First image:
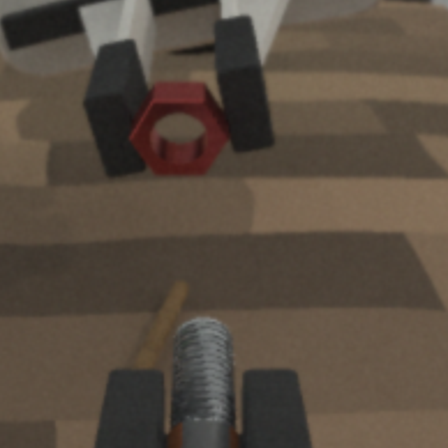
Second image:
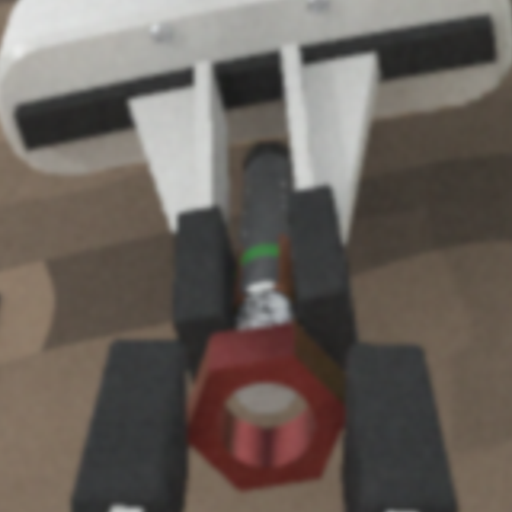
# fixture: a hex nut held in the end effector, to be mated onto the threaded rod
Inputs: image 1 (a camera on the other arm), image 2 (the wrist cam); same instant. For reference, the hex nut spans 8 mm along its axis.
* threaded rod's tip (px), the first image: (203, 339)
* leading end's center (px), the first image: (179, 139)
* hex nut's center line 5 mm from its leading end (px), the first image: (179, 127)
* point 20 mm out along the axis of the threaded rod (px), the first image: (203, 269)
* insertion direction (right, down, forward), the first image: [0.00, 0.67, -0.74]
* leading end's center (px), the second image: (266, 387)
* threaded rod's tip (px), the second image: (265, 387)
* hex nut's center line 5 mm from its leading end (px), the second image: (266, 409)
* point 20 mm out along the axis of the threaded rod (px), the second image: (264, 461)
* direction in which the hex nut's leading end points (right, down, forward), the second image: [0.00, -0.47, 0.88]
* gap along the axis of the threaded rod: 35 mm
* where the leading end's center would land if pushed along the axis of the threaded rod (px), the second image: (269, 264)
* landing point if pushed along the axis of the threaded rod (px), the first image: (173, 243)

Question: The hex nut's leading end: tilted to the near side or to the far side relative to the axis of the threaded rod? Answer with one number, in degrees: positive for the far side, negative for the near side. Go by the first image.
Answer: 0.1

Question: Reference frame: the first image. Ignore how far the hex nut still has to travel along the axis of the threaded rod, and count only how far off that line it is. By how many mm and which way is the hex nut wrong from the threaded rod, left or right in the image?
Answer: 5 mm left

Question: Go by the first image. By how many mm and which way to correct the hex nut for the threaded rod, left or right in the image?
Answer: 5 mm right

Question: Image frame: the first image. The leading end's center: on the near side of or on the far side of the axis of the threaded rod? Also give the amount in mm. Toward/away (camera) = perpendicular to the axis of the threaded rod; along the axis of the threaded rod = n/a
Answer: 19 mm to the near side

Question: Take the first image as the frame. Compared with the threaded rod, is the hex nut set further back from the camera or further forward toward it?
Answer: Further forward
